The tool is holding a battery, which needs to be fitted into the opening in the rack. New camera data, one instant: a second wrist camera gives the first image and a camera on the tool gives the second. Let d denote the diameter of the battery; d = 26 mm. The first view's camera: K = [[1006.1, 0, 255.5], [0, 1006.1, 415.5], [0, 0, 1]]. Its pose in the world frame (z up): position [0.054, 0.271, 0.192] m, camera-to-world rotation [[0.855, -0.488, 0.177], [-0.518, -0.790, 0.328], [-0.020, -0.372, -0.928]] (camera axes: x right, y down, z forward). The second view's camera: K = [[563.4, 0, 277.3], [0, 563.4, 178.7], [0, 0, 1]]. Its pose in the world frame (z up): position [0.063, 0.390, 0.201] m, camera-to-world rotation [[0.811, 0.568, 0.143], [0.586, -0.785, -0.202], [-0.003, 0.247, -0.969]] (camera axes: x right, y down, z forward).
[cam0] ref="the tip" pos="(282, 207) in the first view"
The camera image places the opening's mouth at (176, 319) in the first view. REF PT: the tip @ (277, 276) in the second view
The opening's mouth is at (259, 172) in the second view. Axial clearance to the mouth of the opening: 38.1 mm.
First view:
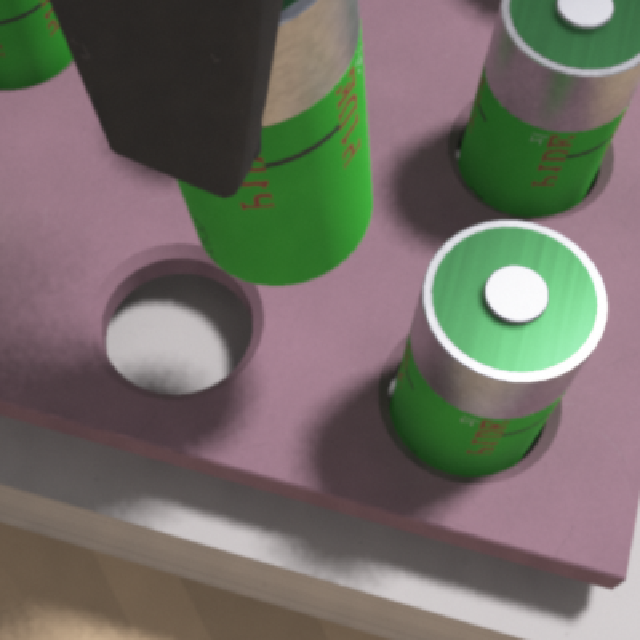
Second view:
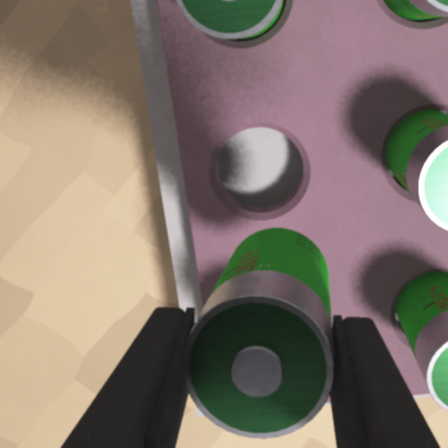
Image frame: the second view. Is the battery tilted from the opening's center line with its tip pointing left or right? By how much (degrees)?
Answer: 4° right
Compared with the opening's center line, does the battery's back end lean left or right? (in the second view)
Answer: Left
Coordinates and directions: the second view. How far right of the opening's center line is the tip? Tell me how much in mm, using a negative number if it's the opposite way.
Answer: 6.9
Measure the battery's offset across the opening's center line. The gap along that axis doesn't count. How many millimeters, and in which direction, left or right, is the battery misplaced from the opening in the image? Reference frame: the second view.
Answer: 6.9 mm, right
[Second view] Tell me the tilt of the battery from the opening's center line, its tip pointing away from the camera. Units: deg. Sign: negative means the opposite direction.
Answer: 6
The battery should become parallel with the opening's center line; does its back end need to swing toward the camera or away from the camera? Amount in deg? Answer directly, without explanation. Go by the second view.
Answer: 6° away
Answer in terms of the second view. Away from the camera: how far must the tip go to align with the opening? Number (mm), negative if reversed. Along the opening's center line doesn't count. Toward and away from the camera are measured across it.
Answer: -17.9
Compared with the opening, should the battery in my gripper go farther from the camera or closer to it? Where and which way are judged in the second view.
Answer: It should go closer to the camera.
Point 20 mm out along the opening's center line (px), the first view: (164, 262)
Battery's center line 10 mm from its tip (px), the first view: (274, 168)
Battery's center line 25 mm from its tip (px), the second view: (269, 313)
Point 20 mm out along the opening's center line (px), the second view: (257, 189)
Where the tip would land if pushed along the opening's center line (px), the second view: (278, 227)
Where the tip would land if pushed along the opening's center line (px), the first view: (281, 327)
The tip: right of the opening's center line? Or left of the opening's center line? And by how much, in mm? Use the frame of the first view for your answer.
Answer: 18.9 mm right
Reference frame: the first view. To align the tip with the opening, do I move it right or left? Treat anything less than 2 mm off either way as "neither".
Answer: Left
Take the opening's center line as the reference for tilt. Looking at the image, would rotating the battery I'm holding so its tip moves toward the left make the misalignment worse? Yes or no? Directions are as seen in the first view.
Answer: No
